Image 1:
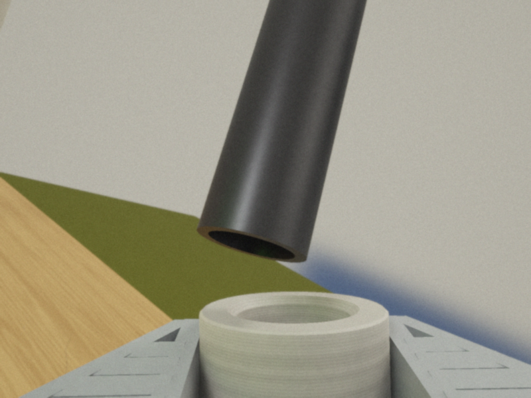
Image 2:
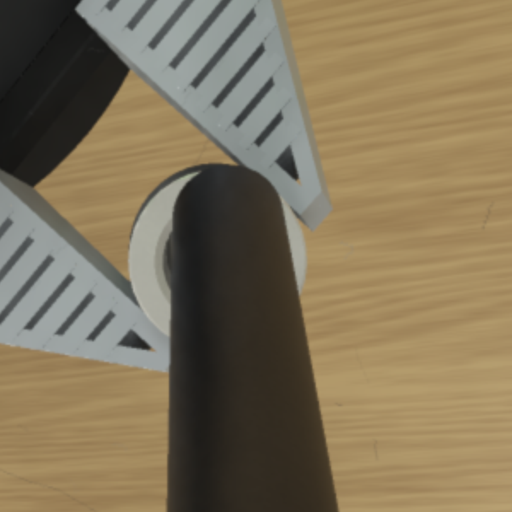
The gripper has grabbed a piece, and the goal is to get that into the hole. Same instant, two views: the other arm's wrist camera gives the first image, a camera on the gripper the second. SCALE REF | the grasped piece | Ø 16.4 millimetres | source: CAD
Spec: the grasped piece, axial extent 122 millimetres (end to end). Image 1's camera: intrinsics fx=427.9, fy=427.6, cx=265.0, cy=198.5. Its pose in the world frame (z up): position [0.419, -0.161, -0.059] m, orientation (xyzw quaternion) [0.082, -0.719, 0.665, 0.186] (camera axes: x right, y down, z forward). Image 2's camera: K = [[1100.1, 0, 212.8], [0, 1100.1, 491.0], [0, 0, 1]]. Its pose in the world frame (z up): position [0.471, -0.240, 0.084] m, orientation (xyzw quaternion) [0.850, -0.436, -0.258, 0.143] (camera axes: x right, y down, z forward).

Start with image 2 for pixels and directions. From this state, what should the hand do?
Swing the piece's back end 21° up in the image, pivoting on its tip. Move the piece 1.3 mm left and 6.9 mm down in the image. Then guide it straight in.
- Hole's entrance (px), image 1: [292, 307]
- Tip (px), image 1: [251, 245]
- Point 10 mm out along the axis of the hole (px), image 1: [291, 241]
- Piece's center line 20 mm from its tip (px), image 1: [284, 125]
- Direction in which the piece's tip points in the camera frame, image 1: [-0.25, 0.92, -0.29]
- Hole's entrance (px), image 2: [217, 262]
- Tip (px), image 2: [228, 219]
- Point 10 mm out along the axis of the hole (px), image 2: [219, 267]
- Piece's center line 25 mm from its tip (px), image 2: [234, 297]
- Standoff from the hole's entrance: 9.7 mm
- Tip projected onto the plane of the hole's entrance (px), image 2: [226, 217]
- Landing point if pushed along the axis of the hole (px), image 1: [252, 313]
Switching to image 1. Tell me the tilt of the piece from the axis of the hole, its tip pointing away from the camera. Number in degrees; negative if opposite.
-15
